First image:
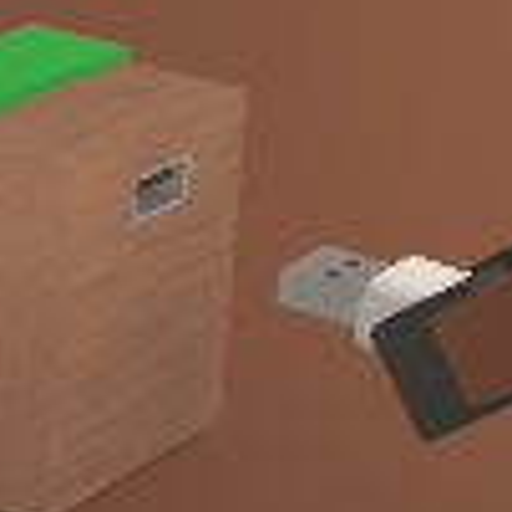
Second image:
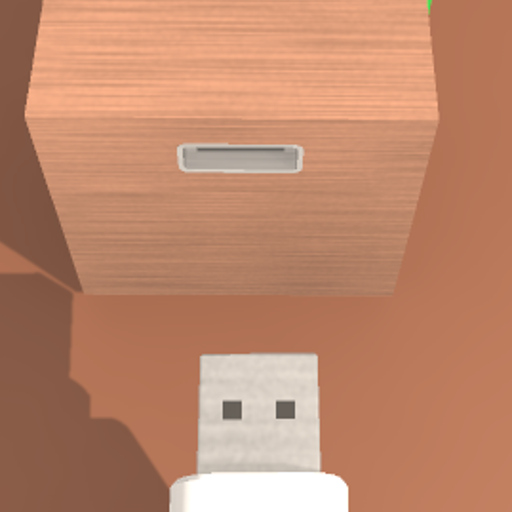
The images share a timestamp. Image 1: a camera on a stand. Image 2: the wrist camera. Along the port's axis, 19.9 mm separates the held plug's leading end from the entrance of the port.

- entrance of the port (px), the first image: (160, 189)
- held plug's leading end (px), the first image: (300, 272)
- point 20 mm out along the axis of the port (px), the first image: (296, 225)
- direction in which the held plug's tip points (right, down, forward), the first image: [-0.90, -0.25, 0.36]
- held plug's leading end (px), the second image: (258, 359)
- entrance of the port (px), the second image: (240, 158)
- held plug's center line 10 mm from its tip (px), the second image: (258, 459)
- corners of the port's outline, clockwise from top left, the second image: (181, 146), (298, 147), (296, 170), (184, 169)
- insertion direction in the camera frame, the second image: [-0.01, -0.82, 0.58]
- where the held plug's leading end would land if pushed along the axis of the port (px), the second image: (261, 188)
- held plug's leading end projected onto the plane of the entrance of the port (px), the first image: (165, 236)
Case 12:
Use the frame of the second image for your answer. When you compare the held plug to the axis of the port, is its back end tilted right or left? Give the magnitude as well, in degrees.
right, 1 degree
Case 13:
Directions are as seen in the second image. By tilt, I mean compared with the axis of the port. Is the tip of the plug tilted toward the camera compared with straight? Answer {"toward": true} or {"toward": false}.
{"toward": true}
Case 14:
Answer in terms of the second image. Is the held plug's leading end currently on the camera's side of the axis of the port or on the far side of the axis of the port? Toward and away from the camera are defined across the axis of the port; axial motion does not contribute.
far side
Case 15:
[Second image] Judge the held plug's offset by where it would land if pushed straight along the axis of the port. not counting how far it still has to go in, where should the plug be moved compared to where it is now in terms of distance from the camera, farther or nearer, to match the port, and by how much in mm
nearer, 6.9 mm
